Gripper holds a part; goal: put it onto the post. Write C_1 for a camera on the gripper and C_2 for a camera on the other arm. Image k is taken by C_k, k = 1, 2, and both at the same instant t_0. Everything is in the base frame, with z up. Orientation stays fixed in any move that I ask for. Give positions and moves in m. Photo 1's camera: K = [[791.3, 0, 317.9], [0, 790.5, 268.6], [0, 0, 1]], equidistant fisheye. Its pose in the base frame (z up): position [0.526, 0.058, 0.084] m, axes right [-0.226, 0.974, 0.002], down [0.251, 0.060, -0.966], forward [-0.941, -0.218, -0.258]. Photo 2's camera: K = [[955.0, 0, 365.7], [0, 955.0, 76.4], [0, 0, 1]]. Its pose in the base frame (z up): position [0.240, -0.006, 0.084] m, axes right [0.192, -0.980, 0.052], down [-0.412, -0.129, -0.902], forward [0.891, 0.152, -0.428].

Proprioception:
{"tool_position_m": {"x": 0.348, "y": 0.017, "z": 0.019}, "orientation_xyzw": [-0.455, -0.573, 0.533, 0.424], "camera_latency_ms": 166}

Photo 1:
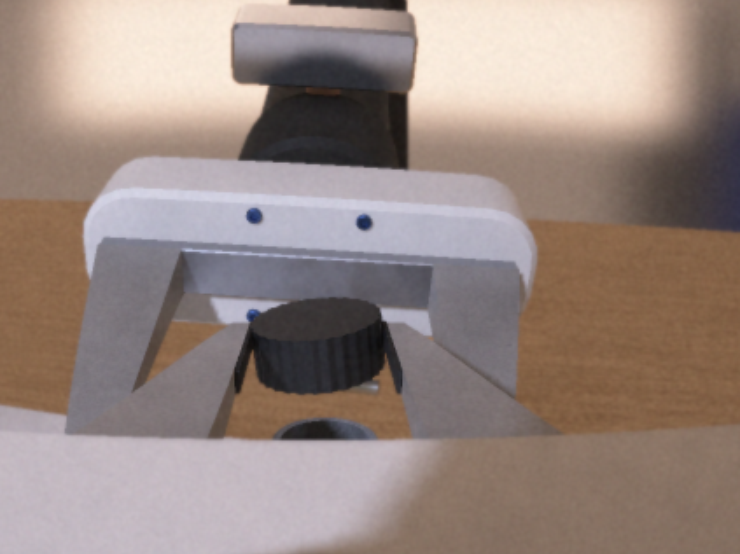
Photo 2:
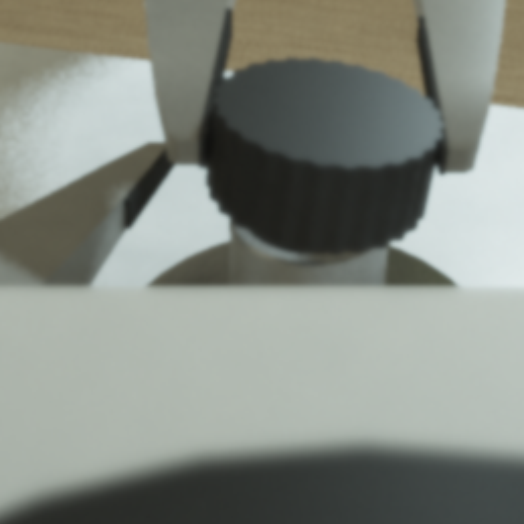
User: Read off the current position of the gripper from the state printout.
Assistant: {"x": 0.348, "y": 0.017, "z": 0.019}
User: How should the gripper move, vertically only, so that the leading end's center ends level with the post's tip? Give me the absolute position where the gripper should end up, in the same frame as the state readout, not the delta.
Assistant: {"x": 0.348, "y": 0.017, "z": 0.006}
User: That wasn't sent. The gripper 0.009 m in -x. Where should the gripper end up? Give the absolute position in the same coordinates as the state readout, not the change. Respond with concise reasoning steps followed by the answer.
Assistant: Now at {"x": 0.348, "y": 0.017, "z": 0.019}
Move by {"x": -0.009, "y": 0.000, "z": 0.000}
x: 0.348 - 0.009 = 0.339
y: 0.017 + 0.000 = 0.017
z: 0.019 + 0.000 = 0.019
Answer: {"x": 0.339, "y": 0.017, "z": 0.019}
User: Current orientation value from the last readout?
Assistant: [-0.455, -0.573, 0.533, 0.424]
